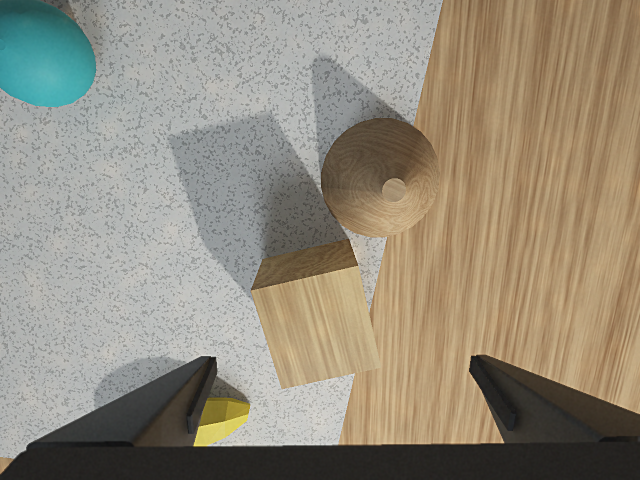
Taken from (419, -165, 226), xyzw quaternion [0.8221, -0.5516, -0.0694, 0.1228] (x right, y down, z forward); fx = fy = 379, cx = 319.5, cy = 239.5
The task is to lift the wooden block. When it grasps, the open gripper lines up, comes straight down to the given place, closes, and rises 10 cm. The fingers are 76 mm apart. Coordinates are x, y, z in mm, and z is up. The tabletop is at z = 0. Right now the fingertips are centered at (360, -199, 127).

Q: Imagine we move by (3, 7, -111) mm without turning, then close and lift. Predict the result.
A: It slips out as the fingers close.

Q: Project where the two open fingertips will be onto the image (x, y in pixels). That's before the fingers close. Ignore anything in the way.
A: (252, 241) and (384, 241)

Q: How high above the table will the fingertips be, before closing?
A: 17 mm

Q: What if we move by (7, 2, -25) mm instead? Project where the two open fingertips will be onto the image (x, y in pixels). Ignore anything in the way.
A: (234, 304) and (446, 304)

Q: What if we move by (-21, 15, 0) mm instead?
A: (149, 404) and (395, 402)

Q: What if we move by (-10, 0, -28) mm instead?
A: (226, 342) and (427, 341)

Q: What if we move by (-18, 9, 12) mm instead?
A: (155, 431) and (428, 428)
